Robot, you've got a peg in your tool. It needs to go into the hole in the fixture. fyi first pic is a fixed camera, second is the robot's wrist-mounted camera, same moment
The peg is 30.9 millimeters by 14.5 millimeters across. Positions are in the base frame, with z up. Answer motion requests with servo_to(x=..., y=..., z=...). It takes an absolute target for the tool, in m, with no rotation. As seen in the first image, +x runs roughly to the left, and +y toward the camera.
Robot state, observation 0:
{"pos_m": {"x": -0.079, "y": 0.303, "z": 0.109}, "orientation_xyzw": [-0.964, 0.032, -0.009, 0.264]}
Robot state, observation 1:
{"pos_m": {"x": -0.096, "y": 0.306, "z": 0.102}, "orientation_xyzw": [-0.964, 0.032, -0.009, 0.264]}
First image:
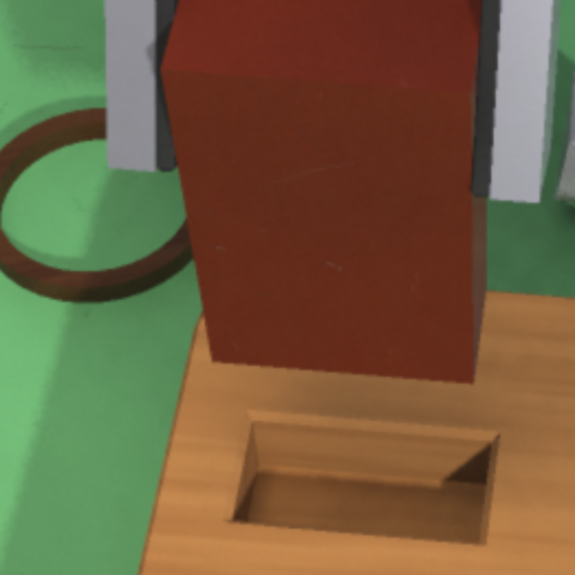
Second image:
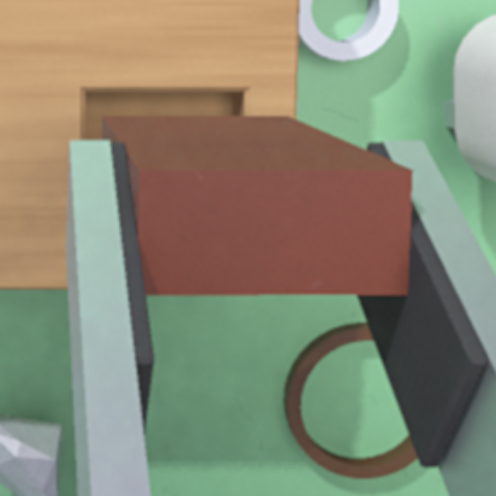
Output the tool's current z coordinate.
0.102 m
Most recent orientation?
[-0.964, 0.032, -0.009, 0.264]
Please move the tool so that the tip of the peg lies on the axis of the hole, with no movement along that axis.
servo_to(x=-0.096, y=0.306, z=0.102)
